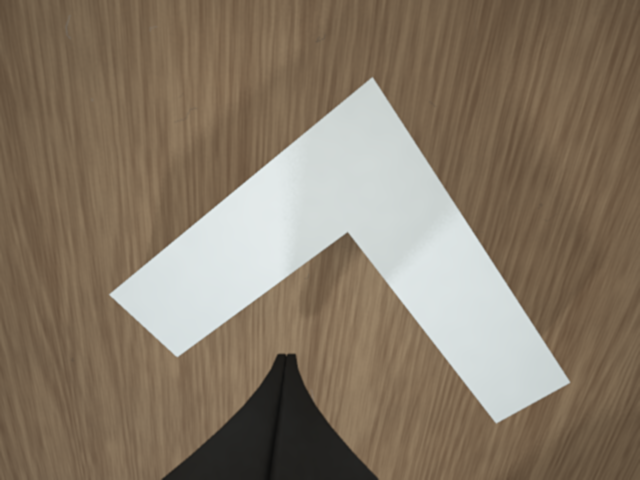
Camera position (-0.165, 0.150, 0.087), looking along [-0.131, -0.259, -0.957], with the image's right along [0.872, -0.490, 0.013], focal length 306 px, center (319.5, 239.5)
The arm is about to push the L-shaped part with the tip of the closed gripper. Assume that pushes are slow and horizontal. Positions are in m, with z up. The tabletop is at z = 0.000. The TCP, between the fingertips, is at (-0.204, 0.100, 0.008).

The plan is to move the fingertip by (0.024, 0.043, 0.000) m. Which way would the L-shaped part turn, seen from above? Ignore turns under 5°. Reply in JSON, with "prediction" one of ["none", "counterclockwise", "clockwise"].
{"prediction": "clockwise"}

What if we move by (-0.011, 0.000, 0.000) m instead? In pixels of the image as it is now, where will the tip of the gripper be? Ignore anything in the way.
(257, 377)

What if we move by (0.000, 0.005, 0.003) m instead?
(278, 356)

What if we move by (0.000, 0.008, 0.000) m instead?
(274, 343)

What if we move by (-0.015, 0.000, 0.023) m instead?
(225, 449)
